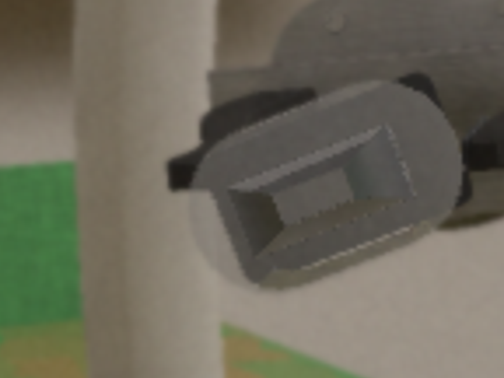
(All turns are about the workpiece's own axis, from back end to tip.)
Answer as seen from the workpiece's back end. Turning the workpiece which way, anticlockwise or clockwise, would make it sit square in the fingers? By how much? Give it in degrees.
17.6 degrees anticlockwise

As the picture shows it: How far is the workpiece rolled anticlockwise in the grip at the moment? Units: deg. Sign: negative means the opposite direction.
17.6

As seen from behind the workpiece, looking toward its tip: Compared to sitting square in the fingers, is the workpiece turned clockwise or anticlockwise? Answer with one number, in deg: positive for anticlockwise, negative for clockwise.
-17.6

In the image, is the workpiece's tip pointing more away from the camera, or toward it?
toward

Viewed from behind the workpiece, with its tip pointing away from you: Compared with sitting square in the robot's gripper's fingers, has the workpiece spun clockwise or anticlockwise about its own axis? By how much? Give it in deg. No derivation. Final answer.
17.6 degrees clockwise
